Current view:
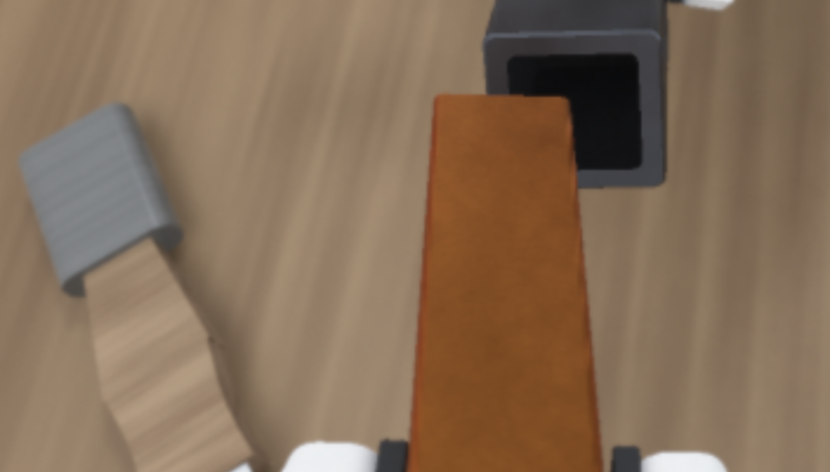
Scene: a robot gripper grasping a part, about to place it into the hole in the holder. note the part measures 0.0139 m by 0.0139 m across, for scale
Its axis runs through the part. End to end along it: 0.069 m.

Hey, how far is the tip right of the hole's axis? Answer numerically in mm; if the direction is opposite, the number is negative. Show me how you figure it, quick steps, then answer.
Tip at (499, 151), hole at (575, 113)
Gap along the axis ≈ 9.3 mm
Pushed straight in, it lands at (509, 109)
Its miss has a component of 66.2 px left
Scale that way ≈ 9.15 px/mm
Offset = 66.2 / 9.15 = 7.2 mm
Answer: -7.2

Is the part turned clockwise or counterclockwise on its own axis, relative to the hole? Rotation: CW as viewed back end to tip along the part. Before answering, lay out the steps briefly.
Across its tip, its midline runs from (431, 149) to (566, 153)
Matched to the hole, that would run from (431, 157) to (566, 146)
So it's rolled about 7° clockwise
Answer: clockwise

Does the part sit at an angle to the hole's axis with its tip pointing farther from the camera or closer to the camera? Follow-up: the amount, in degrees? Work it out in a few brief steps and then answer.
If it were straight, the part would be seen about 30° from end-on
It's seen about 34° from end-on
Its back end leans 34 - 30 = 4° farther from the camera, so its tip points closer to the camera
Answer: closer, 4°

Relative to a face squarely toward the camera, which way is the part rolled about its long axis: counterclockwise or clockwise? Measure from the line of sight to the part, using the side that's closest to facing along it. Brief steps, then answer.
Across its tip, its midline runs from (431, 149) to (566, 153)
Square to the camera, that would run from (431, 153) to (566, 150)
So it's rolled about 3° clockwise
Answer: clockwise

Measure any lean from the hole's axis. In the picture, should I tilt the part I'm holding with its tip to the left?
No
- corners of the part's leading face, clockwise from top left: (433, 91), (571, 96), (561, 208), (429, 205)
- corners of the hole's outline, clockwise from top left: (506, 55), (638, 52), (643, 169), (515, 171)
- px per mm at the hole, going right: 9.1
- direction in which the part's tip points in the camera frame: [-0.08, -0.42, 0.90]
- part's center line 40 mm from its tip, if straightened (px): (439, 410)
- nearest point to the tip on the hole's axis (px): (569, 156)
